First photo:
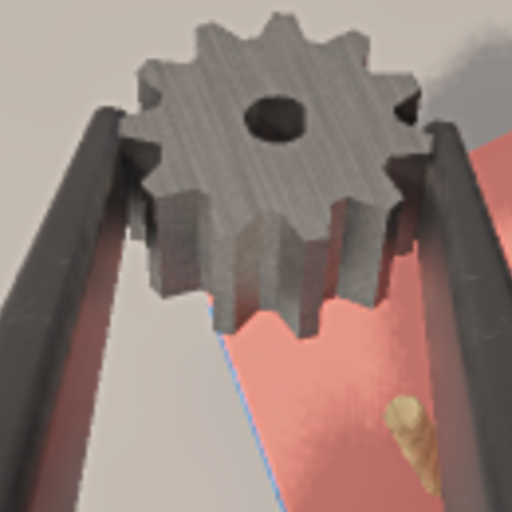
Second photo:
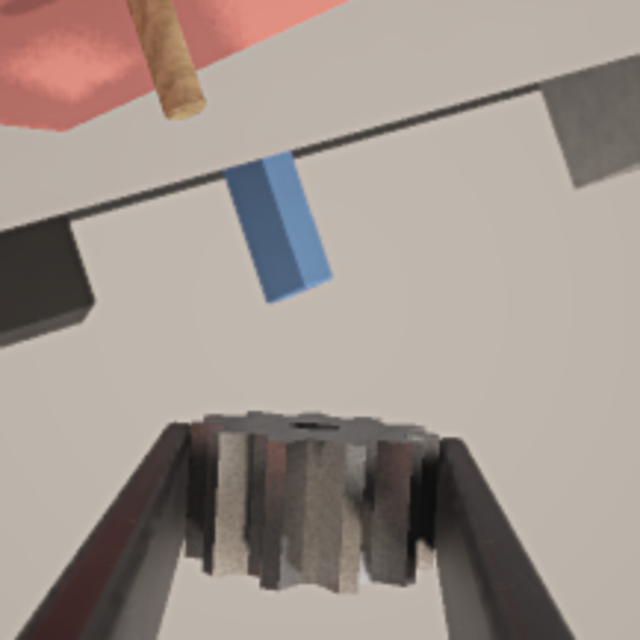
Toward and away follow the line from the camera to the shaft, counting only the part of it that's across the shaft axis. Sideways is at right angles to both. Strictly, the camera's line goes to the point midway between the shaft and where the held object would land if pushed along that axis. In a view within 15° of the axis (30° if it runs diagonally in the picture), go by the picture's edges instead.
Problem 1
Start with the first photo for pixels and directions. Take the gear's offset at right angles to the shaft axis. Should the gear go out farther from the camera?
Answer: No
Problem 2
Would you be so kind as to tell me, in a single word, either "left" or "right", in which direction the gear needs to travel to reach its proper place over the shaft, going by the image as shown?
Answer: right
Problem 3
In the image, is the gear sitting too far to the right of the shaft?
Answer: No
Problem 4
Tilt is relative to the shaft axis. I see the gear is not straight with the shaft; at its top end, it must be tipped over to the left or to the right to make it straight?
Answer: It must be tipped to the left.
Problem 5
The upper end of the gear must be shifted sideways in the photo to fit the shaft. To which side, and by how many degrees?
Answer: Left, 19.9°
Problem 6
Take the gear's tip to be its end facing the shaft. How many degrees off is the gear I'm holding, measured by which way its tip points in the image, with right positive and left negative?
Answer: -19.9°
